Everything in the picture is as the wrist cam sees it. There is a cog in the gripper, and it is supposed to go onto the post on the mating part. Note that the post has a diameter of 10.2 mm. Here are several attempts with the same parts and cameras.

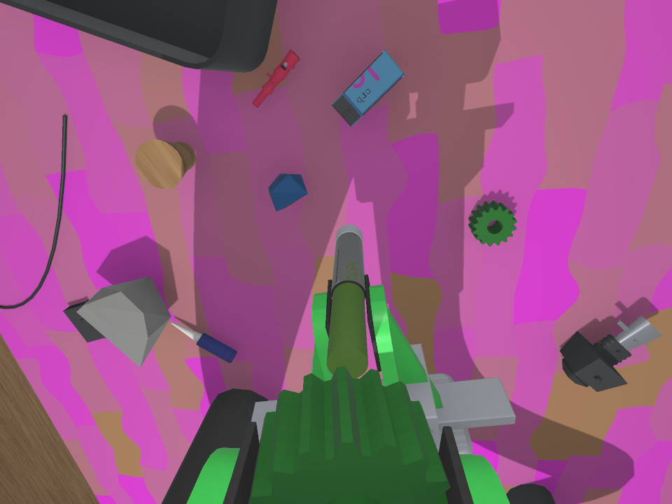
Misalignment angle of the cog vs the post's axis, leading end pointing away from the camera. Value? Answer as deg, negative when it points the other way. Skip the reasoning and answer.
5

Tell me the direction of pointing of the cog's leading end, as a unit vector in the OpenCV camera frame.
[-0.05, -0.35, 0.94]

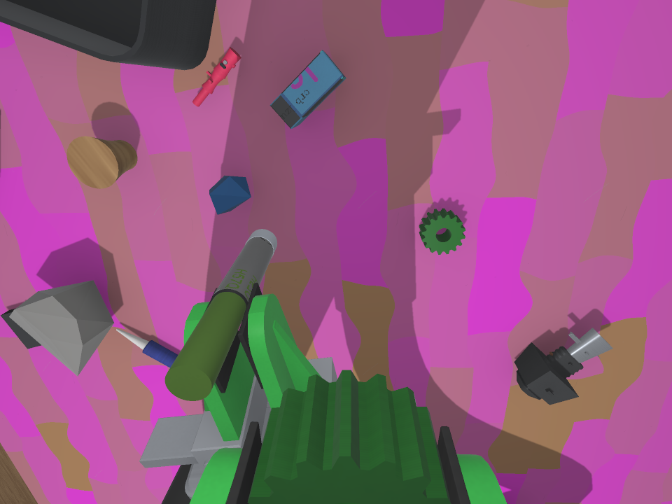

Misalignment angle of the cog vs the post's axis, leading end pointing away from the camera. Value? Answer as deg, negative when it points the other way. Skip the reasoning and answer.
-1

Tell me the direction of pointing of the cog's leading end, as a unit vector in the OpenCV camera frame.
[0.03, -0.43, 0.90]

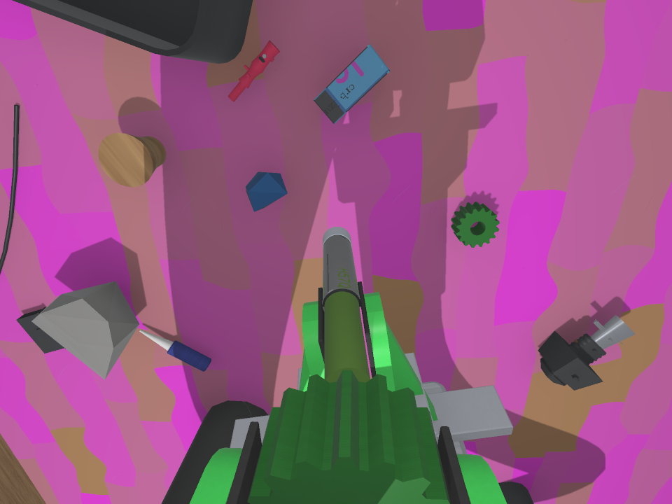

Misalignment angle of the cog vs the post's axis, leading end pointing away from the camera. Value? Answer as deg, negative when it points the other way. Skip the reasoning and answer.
0

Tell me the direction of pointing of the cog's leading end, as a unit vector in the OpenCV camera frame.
[0.04, -0.43, 0.90]

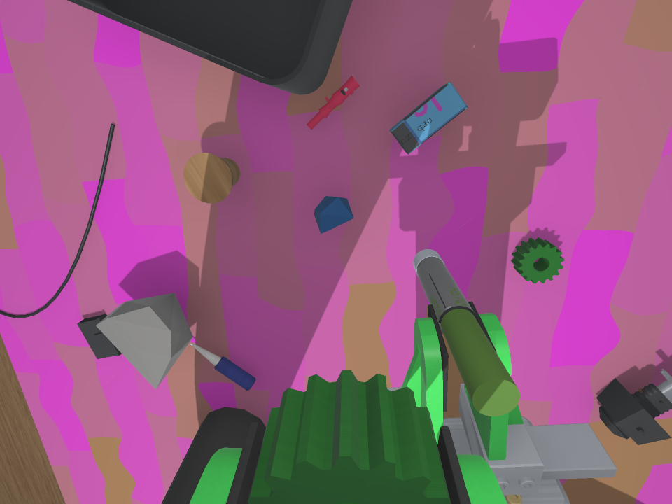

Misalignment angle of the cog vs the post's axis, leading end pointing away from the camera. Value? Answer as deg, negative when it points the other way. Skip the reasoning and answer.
-5

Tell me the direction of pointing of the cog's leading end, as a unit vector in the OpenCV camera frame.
[0.03, -0.43, 0.90]

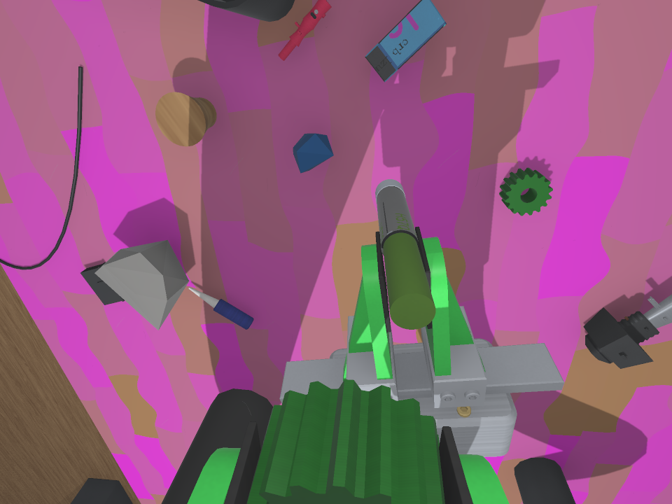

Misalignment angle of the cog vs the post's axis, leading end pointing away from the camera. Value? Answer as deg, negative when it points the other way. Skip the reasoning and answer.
-6

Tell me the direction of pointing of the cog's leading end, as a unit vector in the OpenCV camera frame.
[0.11, -0.58, 0.81]

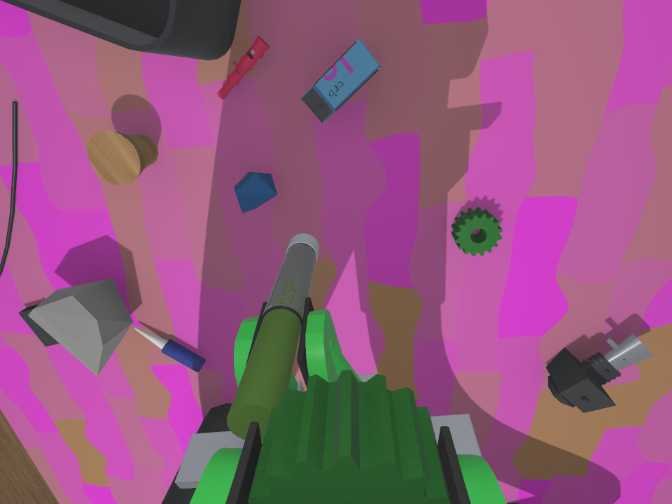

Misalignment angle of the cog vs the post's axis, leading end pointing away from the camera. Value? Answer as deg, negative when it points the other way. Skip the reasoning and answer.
0

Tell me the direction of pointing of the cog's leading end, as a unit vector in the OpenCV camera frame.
[0.03, -0.43, 0.90]

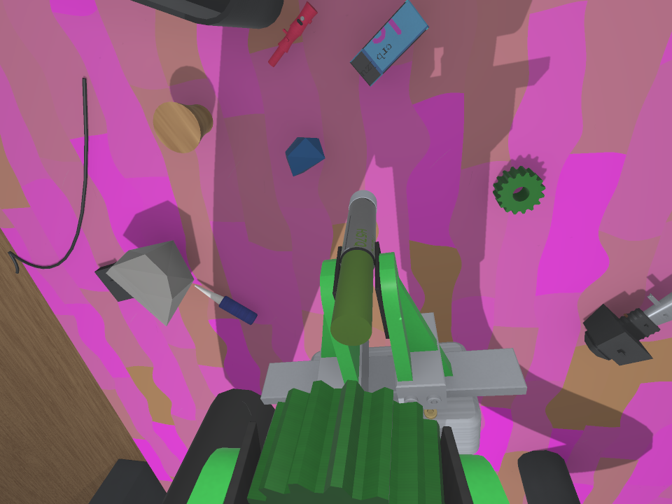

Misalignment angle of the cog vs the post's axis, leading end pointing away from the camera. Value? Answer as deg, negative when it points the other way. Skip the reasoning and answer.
-6

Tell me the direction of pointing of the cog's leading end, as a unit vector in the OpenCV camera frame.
[0.16, -0.58, 0.80]

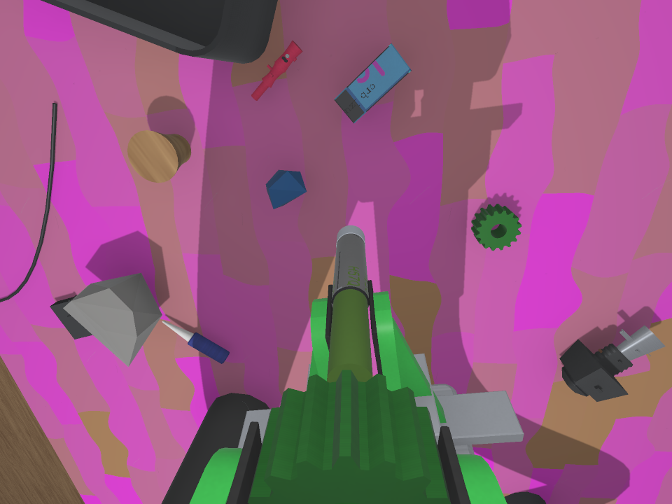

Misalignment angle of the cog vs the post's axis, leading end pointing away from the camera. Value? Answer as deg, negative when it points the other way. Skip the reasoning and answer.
0

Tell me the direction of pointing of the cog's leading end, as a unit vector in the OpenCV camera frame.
[0.03, -0.43, 0.90]
